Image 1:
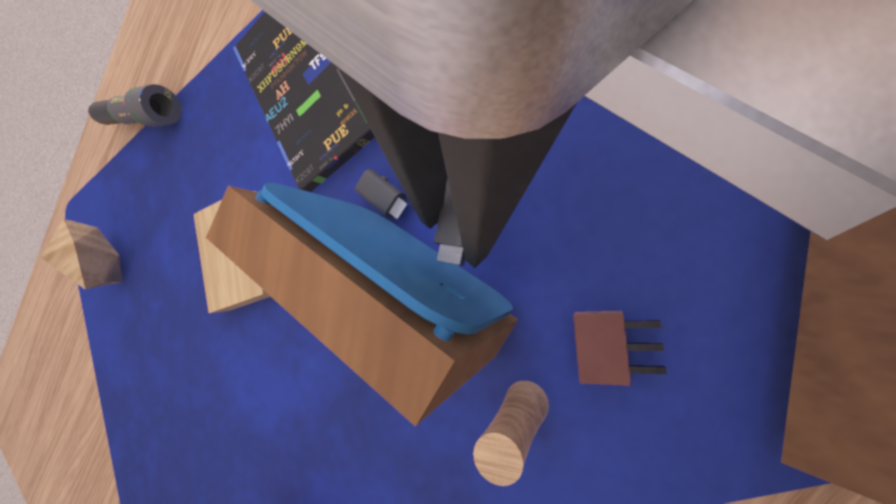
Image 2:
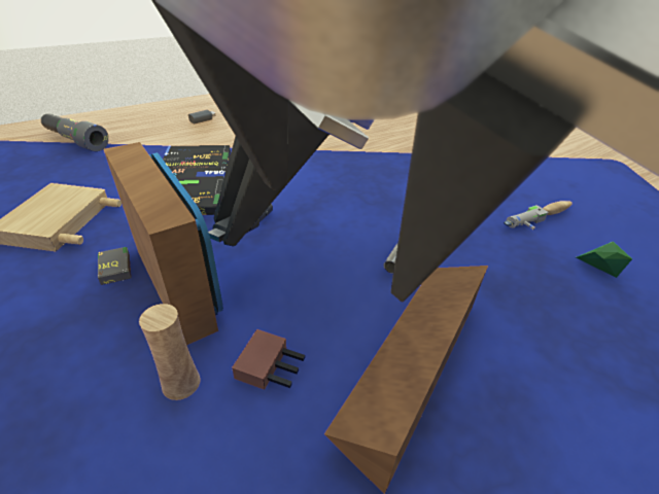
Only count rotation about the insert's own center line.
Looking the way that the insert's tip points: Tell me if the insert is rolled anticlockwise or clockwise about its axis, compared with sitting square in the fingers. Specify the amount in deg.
clockwise, 11°
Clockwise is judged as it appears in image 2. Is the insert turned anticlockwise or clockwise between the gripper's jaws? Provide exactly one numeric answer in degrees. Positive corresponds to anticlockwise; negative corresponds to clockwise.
+11
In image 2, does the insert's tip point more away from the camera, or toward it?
toward
